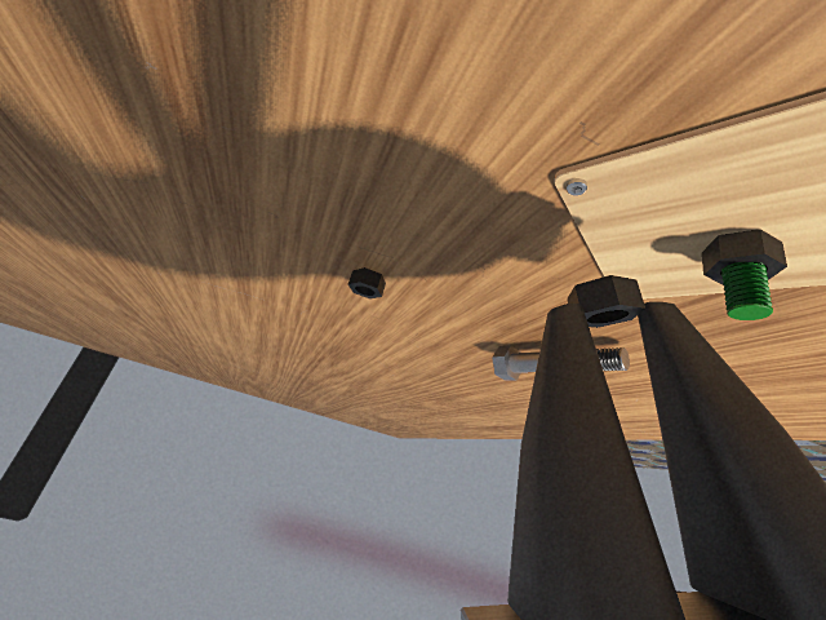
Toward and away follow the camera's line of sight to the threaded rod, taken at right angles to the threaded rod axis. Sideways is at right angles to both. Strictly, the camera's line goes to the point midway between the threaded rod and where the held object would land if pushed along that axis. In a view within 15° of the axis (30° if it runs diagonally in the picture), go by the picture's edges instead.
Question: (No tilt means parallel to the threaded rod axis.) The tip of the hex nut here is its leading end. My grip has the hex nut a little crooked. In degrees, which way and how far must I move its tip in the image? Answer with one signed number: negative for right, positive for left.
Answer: -13°

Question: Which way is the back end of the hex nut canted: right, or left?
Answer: It's canted right.

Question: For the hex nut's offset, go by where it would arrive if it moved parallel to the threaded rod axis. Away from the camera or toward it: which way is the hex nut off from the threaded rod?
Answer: toward

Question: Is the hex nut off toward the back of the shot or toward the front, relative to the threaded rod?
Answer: Toward the front

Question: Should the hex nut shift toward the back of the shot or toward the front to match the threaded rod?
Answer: Toward the back

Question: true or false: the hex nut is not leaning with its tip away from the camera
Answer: true

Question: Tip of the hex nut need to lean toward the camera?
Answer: No

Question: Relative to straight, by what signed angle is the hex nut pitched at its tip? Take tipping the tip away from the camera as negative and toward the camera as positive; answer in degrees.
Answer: +10°

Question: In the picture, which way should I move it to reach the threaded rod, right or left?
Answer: right

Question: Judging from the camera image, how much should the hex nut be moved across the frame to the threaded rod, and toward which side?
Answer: 33.9 mm toward the right
